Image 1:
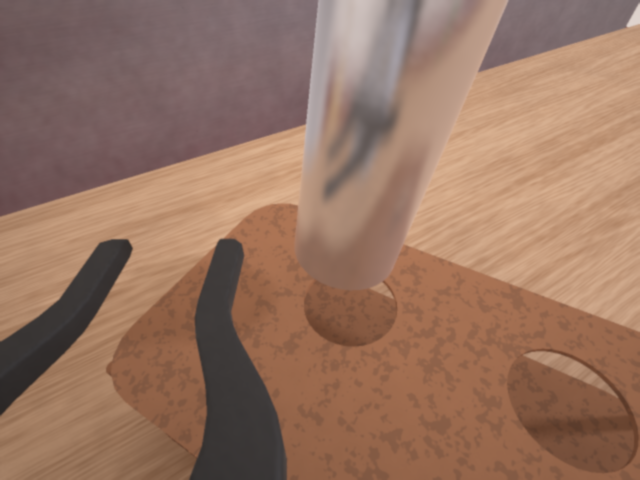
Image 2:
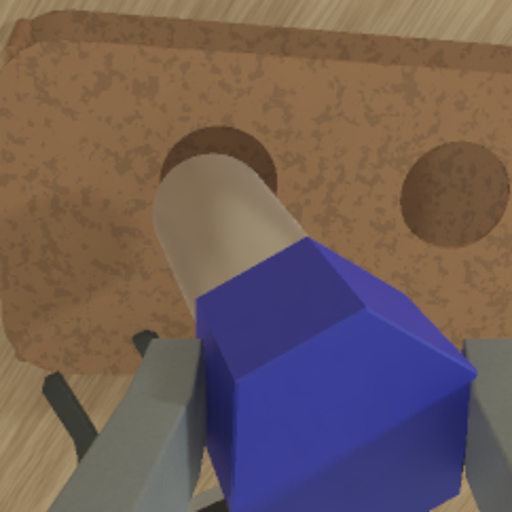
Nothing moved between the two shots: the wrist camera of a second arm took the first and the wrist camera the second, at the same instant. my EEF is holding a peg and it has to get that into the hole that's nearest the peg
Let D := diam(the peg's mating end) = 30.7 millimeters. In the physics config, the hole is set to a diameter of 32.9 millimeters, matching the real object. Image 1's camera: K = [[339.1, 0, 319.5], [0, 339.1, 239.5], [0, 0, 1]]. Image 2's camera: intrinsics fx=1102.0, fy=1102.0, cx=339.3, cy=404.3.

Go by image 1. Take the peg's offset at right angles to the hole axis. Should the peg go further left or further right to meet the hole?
right
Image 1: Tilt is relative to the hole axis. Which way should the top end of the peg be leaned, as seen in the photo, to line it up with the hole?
Left
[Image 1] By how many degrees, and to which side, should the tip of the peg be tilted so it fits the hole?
7° to the right
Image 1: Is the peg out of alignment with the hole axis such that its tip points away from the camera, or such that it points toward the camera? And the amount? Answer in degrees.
toward, 2°
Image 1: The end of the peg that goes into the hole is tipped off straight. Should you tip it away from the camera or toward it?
away
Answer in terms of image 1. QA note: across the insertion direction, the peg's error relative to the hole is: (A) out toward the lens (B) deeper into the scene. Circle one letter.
B
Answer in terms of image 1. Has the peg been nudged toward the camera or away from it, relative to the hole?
Away from it
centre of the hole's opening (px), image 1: [350, 302]
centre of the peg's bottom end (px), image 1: [344, 248]
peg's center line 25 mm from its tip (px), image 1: [362, 181]
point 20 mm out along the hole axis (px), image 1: [353, 267]
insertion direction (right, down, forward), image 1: [0.01, 0.69, 0.73]
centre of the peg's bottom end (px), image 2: [211, 212]
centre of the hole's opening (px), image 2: [219, 184]
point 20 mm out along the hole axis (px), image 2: [224, 208]
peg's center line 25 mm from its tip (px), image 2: [229, 241]
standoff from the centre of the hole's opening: 26 mm
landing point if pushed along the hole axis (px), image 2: [205, 180]
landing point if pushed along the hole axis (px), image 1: [341, 296]
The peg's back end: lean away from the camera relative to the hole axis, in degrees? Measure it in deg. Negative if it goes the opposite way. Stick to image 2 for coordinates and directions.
-3
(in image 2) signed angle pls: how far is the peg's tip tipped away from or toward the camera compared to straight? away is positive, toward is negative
+3°
